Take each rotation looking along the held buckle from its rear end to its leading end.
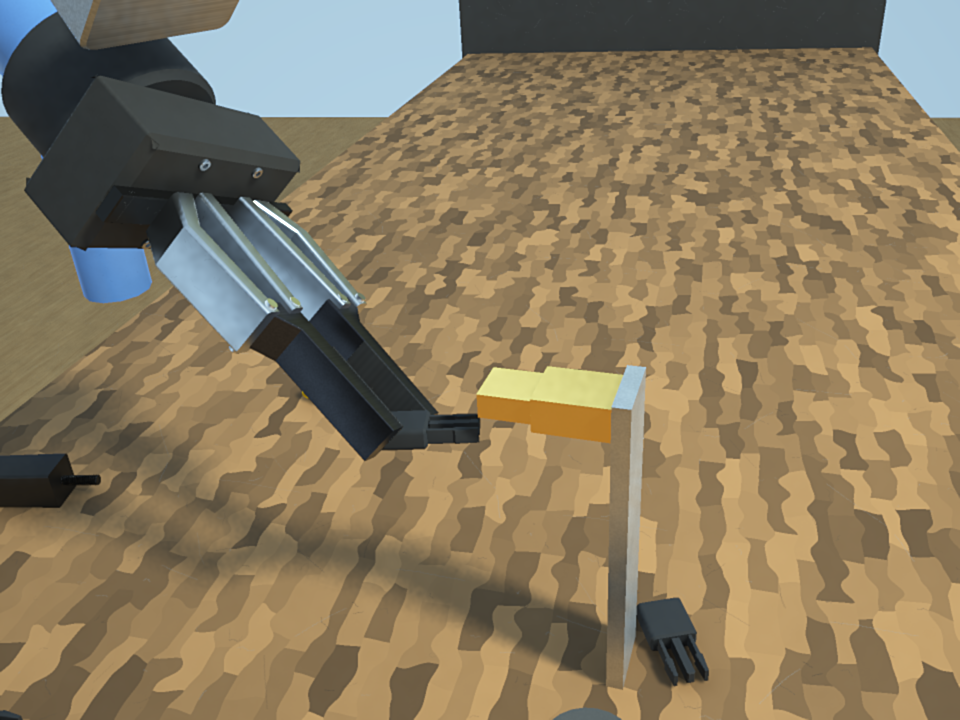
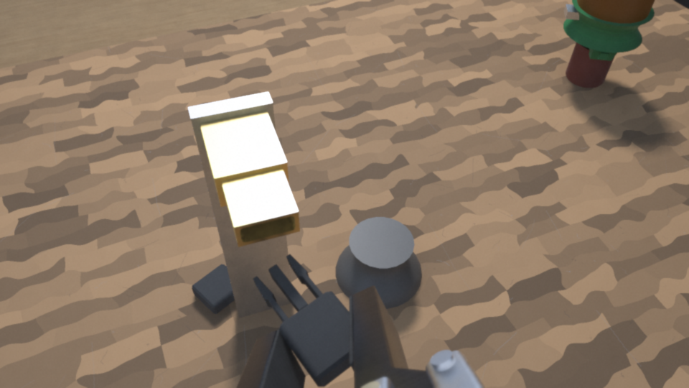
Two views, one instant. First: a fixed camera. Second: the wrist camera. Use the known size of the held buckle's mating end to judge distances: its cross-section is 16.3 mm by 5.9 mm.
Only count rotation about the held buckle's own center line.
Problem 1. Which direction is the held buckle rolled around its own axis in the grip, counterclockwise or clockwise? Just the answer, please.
Clockwise
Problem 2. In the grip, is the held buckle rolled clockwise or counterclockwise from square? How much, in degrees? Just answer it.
14.4° clockwise
